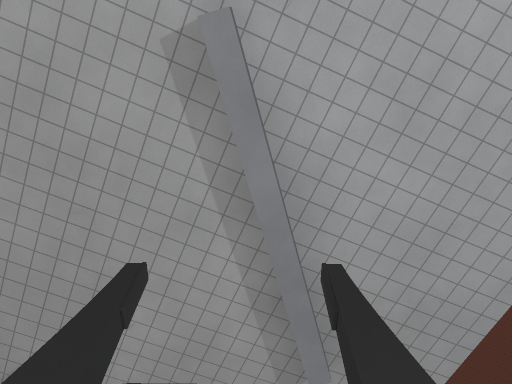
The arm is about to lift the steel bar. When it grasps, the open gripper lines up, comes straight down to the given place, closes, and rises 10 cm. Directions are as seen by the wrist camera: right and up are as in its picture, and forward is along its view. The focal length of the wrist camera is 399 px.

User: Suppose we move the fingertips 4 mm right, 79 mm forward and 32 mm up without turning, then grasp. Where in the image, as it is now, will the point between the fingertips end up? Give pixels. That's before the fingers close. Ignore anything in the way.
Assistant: [248, 191]

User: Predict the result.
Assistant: It swings in the fingers, since they grip too far from its center of mass.

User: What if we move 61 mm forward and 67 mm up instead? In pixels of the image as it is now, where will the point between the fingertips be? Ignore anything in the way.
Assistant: [240, 127]

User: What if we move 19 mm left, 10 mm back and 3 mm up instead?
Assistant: [180, 267]

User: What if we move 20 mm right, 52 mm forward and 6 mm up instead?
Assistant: [276, 240]

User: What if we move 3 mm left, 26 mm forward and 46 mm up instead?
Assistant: [231, 159]
